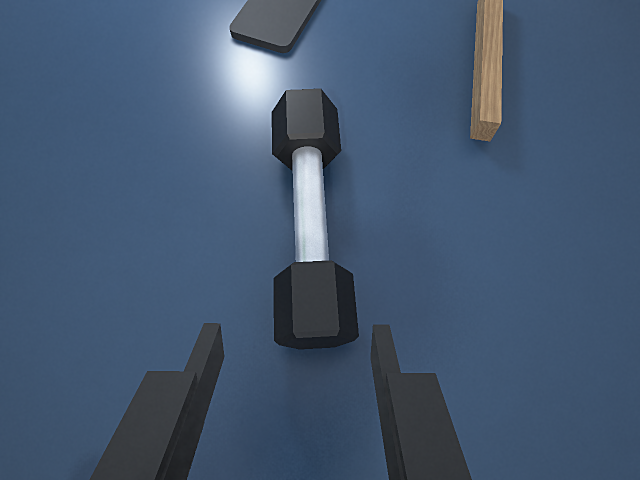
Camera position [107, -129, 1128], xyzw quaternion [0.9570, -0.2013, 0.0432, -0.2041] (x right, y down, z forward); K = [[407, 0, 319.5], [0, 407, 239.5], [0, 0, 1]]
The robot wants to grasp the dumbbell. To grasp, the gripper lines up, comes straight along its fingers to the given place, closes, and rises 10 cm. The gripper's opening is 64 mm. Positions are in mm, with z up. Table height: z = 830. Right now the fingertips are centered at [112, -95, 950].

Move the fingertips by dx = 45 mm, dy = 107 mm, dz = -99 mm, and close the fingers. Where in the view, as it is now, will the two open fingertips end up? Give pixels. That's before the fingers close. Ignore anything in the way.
[262, 210] and [345, 211]

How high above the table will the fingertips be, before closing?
21 mm

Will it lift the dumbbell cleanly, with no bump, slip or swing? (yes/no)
yes

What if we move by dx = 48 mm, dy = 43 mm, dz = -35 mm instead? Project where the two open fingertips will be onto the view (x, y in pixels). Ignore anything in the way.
[293, 245] and [406, 246]

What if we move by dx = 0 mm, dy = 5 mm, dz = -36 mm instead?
[235, 343] and [359, 344]
